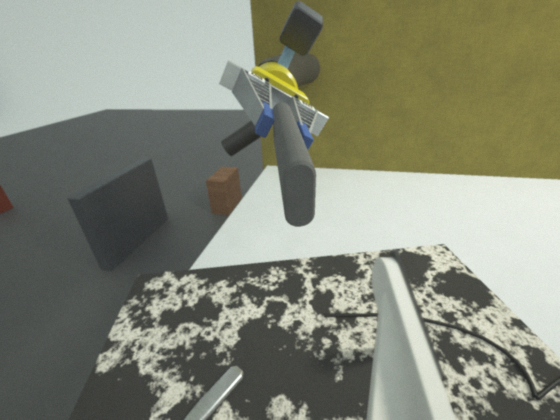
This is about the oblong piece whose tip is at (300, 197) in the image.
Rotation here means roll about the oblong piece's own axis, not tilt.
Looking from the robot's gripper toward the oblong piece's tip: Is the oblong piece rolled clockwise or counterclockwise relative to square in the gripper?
Clockwise
